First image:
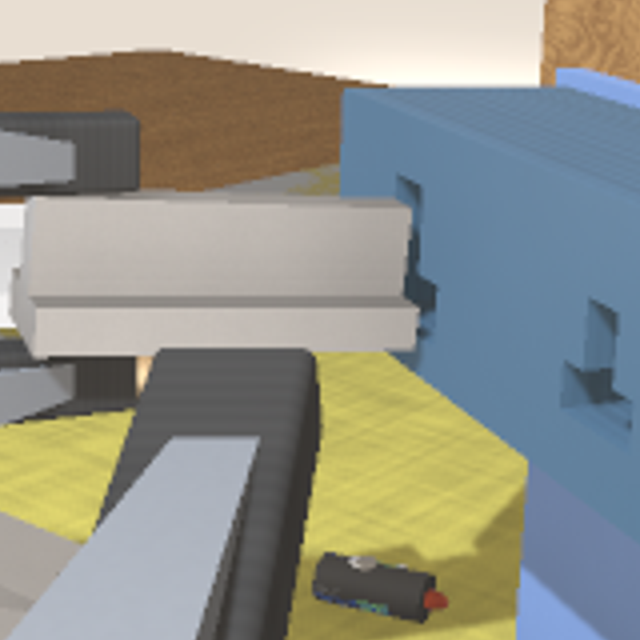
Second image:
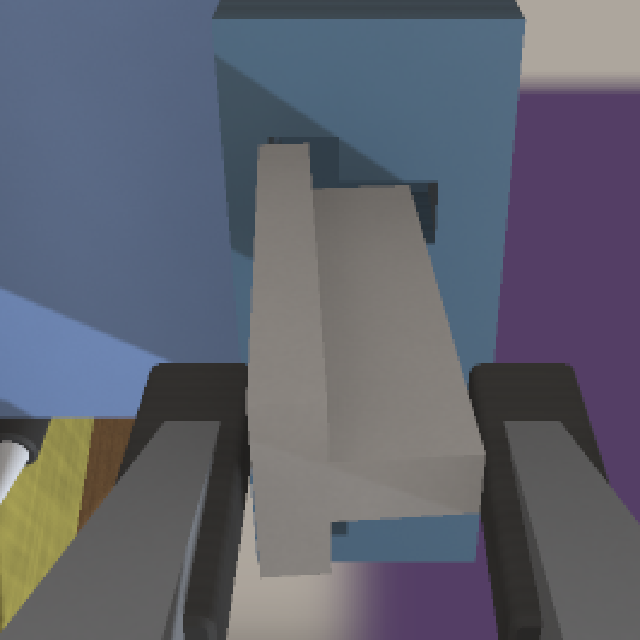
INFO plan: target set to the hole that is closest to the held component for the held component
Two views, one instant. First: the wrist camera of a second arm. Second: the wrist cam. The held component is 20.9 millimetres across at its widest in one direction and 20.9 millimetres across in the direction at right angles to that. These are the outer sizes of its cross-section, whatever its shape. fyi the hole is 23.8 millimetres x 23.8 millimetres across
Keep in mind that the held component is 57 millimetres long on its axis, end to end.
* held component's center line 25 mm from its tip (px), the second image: (347, 303)
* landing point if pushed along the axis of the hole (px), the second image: (336, 207)
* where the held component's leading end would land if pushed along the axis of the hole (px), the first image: (402, 267)
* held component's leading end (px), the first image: (396, 267)
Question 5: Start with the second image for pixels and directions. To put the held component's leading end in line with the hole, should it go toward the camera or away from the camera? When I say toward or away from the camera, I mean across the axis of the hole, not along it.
away
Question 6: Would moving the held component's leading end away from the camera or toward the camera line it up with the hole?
away
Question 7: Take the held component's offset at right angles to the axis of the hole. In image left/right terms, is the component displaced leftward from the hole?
Yes
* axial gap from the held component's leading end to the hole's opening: 1.0 mm
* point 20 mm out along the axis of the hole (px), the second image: (353, 288)
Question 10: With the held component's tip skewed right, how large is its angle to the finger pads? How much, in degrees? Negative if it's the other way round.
-4
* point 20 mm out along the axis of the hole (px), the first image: (285, 261)
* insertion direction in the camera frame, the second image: [0.00, -0.52, 0.85]
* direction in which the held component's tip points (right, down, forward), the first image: [0.88, 0.03, 0.48]
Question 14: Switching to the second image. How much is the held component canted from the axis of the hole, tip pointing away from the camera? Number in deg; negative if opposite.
2
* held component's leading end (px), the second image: (336, 210)
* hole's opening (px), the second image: (354, 213)
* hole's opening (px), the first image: (405, 252)
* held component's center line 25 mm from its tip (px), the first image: (244, 265)
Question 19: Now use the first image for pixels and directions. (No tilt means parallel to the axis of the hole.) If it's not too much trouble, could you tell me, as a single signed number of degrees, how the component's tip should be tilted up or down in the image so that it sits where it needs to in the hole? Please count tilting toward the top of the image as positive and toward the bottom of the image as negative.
+5°
